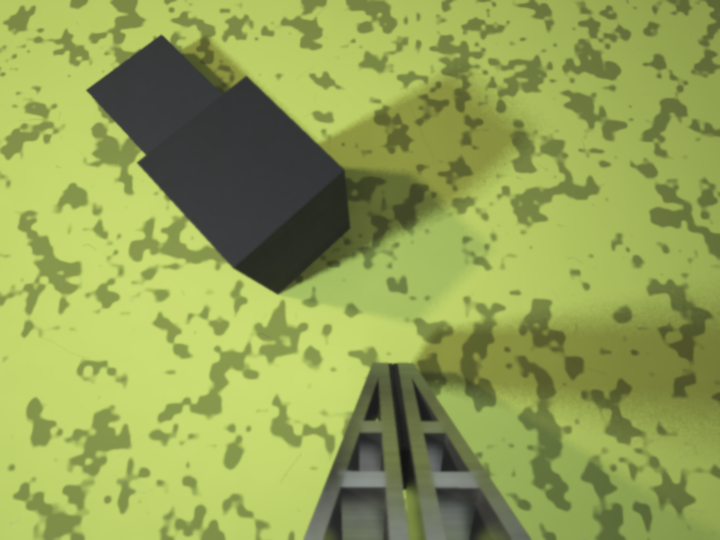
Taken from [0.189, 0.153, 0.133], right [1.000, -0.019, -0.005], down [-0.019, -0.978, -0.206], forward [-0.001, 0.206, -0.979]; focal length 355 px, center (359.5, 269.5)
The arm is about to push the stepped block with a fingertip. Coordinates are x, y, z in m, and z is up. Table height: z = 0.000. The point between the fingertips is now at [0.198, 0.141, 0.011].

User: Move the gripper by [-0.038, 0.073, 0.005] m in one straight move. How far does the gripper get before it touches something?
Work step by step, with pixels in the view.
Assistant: Path of the gripper's tip: [392, 380] to [279, 169]
Height above the table: 0.011 m to 0.016 m
After 0.044 m, a finger hits the stepped block at [310, 244].
Answer: About 0.044 m
